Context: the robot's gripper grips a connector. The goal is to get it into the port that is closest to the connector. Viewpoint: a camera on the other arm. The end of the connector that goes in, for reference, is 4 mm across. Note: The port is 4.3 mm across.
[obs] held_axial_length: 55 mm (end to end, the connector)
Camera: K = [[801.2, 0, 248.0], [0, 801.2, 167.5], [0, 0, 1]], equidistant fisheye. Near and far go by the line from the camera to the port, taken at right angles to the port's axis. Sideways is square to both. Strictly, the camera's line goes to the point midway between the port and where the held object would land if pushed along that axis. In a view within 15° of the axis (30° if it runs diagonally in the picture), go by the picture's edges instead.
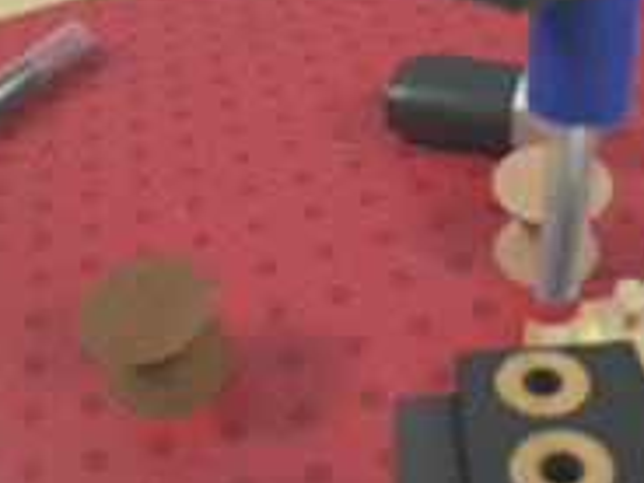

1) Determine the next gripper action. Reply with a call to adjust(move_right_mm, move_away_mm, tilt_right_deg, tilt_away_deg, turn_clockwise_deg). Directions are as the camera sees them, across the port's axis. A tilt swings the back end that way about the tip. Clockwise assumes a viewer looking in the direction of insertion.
adjust(-0.1, -0.1, -2, -1, 0)

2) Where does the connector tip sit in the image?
[554, 295]

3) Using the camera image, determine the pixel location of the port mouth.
[542, 382]

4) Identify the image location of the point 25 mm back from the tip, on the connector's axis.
[583, 18]

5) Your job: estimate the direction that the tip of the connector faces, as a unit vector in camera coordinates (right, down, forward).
[0.09, 0.88, 0.46]

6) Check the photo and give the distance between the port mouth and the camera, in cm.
7.9 cm

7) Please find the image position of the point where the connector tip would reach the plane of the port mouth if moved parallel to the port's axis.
[543, 381]

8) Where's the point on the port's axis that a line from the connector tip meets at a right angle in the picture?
[553, 295]

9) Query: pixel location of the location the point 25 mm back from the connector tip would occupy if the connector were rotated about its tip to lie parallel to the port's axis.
[573, 19]
